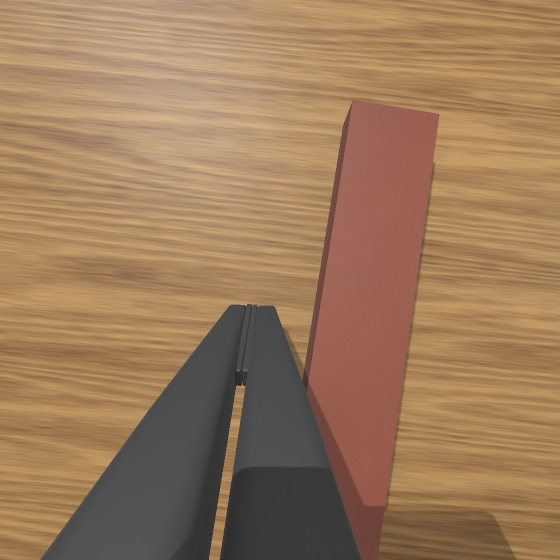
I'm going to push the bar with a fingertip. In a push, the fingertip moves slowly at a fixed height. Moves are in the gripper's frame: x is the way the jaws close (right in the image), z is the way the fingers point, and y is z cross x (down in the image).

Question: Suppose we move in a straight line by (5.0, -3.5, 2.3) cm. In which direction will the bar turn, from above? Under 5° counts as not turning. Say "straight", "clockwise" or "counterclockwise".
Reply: clockwise

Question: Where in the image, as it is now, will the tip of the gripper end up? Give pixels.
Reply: (388, 203)

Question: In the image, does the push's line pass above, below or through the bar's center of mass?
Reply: Above it

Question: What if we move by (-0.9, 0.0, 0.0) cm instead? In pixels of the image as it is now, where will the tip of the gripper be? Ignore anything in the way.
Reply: (227, 310)
